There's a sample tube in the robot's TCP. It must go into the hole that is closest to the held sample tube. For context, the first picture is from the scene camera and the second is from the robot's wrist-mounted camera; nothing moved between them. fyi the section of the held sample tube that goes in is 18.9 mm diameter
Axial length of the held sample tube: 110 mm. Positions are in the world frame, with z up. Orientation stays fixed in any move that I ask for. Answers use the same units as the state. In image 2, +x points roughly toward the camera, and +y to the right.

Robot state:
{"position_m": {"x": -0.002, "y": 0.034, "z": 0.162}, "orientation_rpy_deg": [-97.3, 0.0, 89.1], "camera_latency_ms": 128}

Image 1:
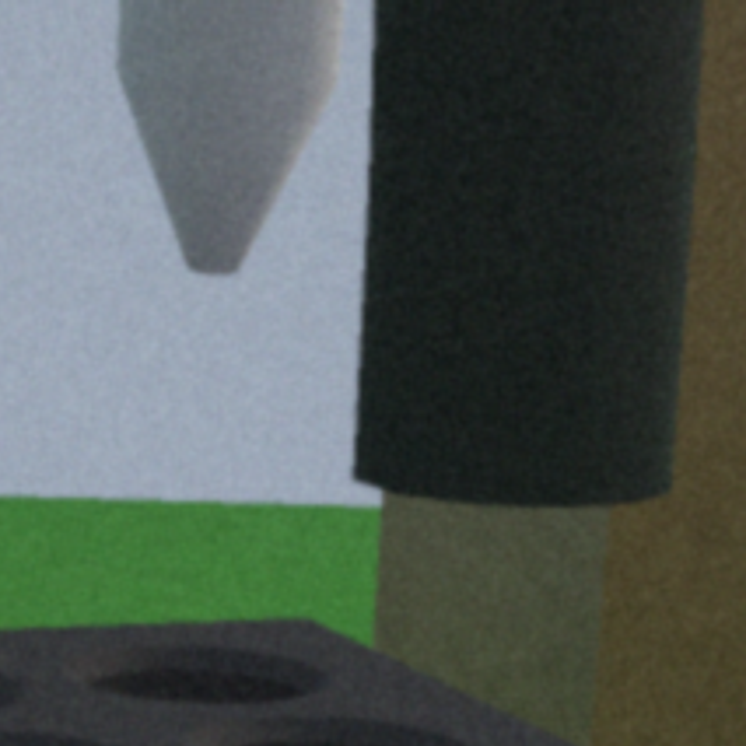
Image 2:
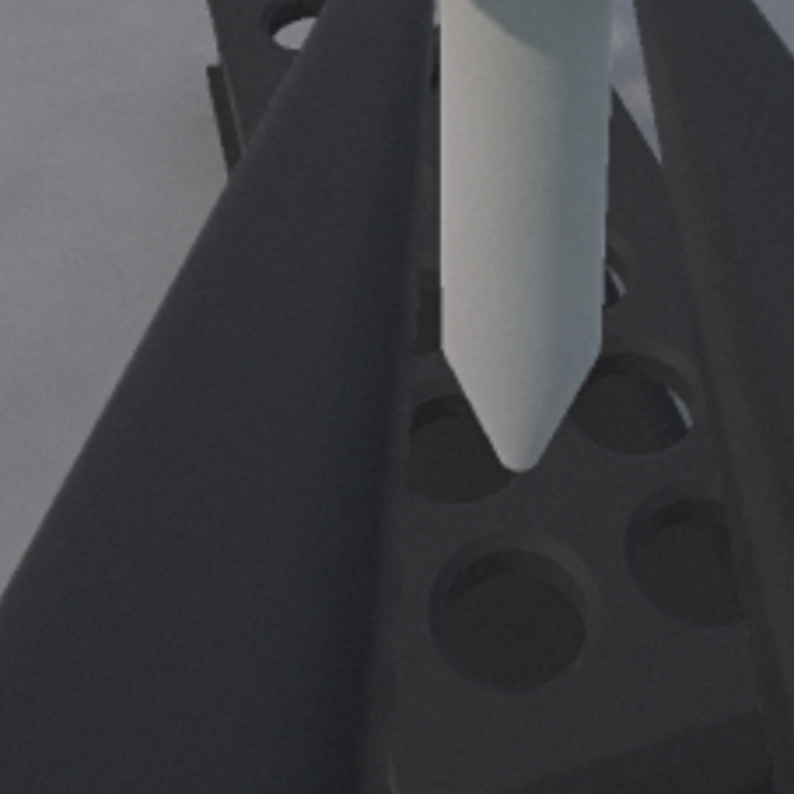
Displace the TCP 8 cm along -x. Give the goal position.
{"x": -0.082, "y": 0.034, "z": 0.162}

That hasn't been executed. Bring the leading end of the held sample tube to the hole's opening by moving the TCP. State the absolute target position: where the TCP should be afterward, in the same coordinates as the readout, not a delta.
{"x": -0.006, "y": 0.034, "z": 0.127}
